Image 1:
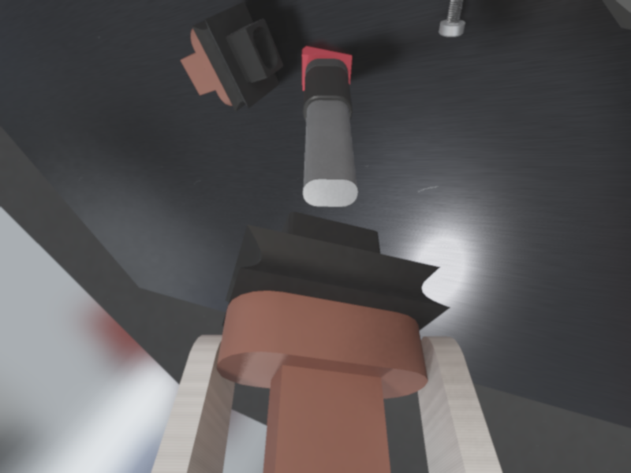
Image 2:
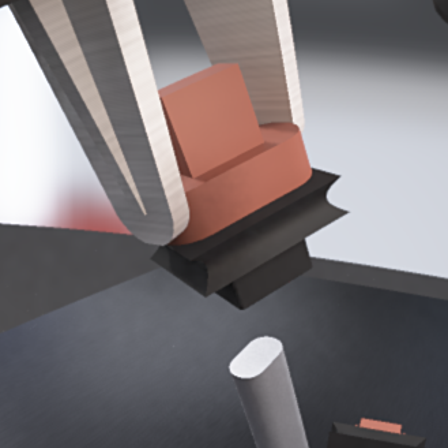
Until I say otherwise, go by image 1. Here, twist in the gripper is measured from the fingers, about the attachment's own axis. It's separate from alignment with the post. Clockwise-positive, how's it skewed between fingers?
+20°

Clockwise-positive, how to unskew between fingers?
-20°

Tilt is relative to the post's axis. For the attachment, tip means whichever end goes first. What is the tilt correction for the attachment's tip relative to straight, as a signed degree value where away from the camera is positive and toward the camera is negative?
+4°

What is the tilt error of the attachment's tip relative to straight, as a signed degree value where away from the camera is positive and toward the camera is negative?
-4°

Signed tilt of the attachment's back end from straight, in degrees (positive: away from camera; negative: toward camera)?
+4°

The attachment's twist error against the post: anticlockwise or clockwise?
The twist error is clockwise.

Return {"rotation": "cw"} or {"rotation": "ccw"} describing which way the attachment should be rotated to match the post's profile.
{"rotation": "ccw"}

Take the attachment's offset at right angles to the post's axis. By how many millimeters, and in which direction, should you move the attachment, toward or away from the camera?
9 mm away from the camera

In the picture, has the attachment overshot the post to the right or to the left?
It has overshot to the left.

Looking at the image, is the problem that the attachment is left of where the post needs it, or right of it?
It's left of it.
